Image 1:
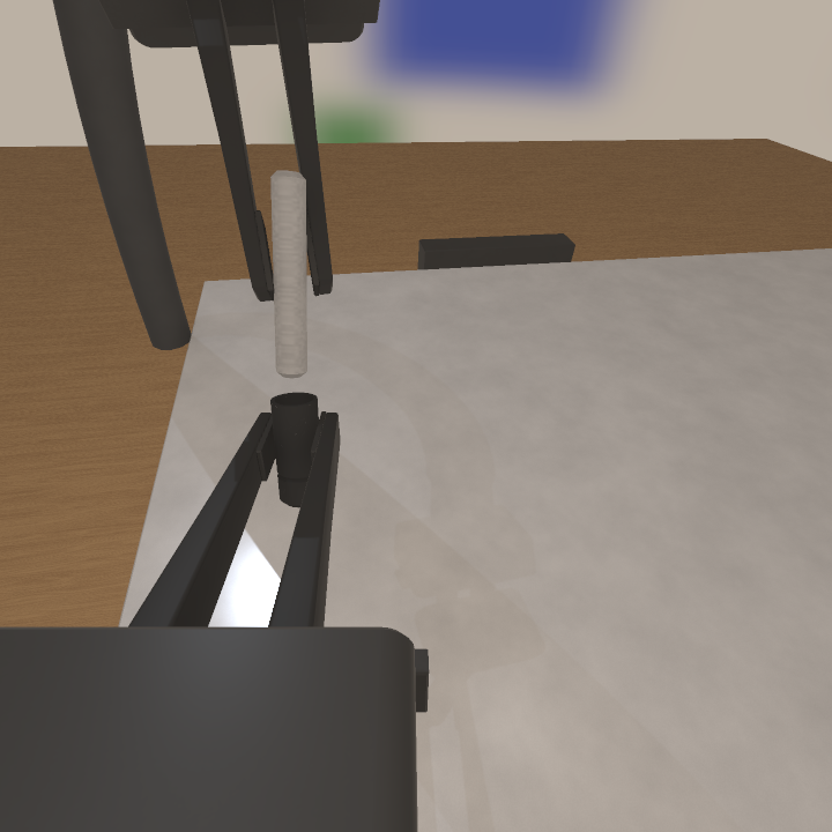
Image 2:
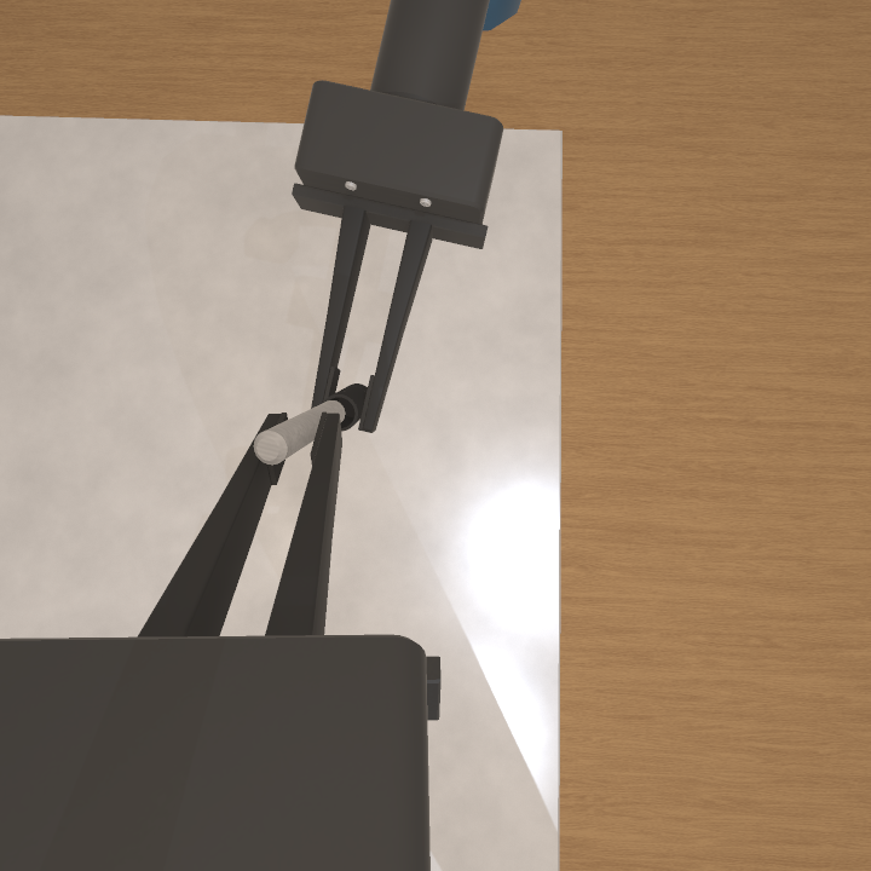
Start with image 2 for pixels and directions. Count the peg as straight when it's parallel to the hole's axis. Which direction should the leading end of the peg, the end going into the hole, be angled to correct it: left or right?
left
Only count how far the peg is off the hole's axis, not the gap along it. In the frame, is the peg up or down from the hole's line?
It's up from the line in the frame.
